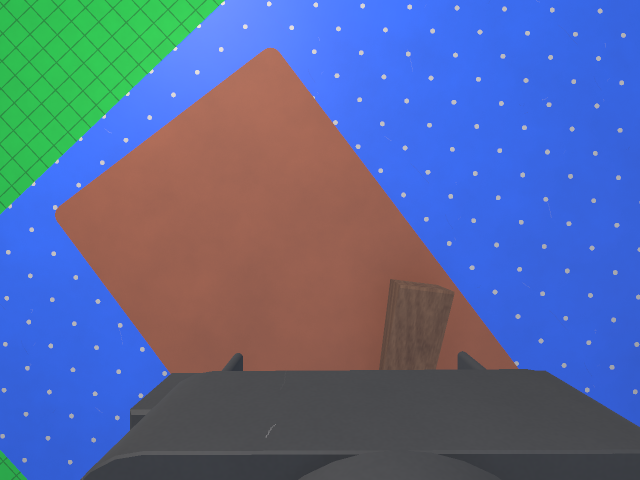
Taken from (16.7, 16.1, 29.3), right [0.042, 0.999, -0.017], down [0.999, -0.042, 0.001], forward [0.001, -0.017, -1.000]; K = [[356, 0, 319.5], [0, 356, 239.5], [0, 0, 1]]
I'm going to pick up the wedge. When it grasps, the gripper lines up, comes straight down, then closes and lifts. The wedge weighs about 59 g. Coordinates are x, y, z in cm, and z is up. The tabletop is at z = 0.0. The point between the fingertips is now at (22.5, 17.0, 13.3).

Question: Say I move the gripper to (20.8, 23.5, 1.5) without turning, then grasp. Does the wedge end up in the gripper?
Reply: Yes
